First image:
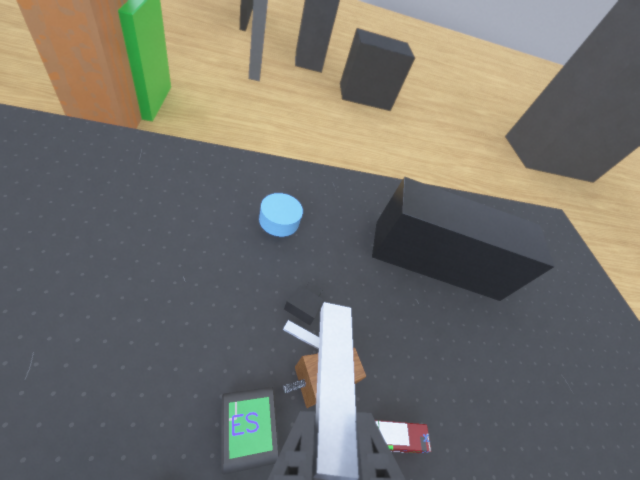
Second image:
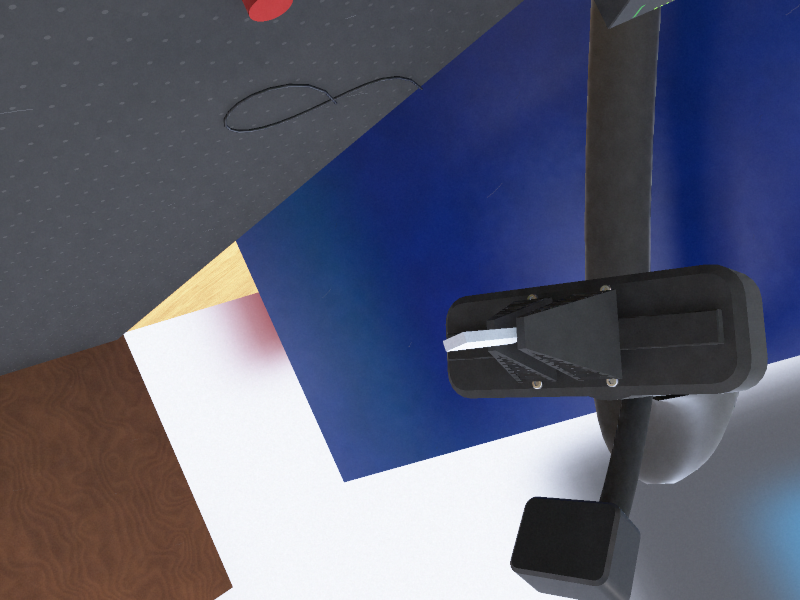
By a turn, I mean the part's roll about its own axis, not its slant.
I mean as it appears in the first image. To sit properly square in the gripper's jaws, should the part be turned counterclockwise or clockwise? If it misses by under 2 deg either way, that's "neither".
counterclockwise
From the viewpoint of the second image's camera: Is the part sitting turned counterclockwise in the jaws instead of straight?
yes
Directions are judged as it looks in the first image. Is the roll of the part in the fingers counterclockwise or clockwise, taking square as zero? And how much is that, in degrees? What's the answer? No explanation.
clockwise, 16 deg
